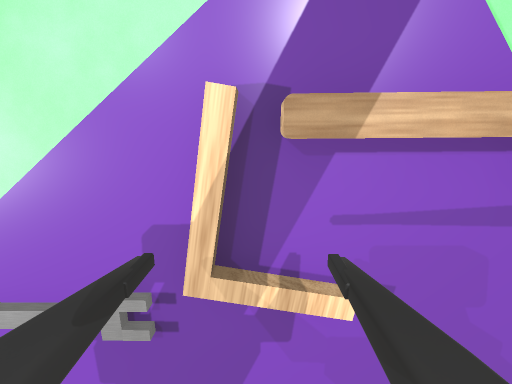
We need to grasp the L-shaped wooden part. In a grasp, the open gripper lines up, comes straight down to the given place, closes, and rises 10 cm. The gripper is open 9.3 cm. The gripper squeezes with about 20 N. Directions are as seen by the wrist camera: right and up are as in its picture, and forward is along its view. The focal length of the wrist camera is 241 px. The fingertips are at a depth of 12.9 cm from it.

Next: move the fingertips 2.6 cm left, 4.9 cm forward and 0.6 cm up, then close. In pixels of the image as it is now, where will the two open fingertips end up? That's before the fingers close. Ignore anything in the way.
(147, 232) and (272, 232)

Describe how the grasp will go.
It's held firmly, and lifts cleanly.
